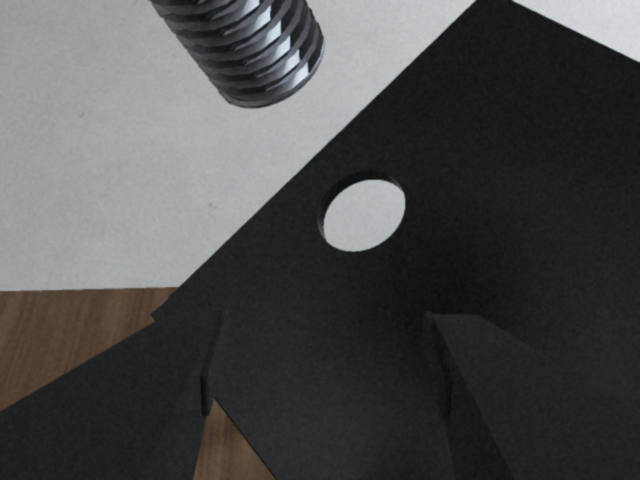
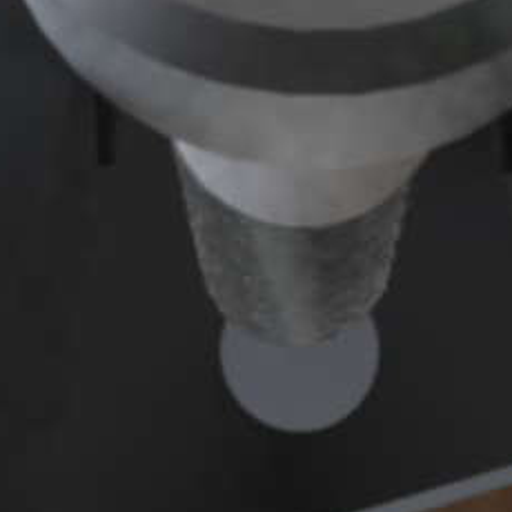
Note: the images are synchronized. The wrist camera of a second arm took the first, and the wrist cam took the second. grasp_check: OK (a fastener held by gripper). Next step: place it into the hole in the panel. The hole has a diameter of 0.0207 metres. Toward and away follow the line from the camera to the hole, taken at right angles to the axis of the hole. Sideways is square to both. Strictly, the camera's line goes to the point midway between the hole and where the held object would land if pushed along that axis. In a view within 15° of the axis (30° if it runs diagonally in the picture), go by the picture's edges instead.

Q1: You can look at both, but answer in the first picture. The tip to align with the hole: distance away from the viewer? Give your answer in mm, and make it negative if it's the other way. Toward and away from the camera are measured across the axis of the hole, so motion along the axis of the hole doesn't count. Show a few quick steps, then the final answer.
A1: Tip at [270, 62], hole at [360, 209]
Gap along the axis ≈ 52.3 mm
Pushed straight in, it lands at [369, 216]
Its miss has a component of 10.4 px toward the viewer
Scale that way ≈ 3.68 px/mm
Offset = 10.4 / 3.68 = 2.8 mm
So: 2.8
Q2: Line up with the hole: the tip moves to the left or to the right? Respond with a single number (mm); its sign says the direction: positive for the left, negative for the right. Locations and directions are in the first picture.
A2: 0.9
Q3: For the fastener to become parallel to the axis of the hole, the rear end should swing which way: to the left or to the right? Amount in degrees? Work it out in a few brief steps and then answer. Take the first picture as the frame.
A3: Tip at [270, 62]
10 mm back along its center line: [243, 19]
If it were straight, that would be at [243, 19]
The difference has a component of 0.0 px to the left
At about 6.63 px/mm, that's 0.0 / 6.63 = 0.0 mm
Its rear end leans asin(0.0 / 10) = 0° that way
So: 0°
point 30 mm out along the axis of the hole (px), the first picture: [310, 133]
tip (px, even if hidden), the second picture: [295, 252]
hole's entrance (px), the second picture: [299, 346]
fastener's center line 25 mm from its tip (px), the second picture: [297, 202]
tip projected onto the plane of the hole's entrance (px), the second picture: [292, 323]
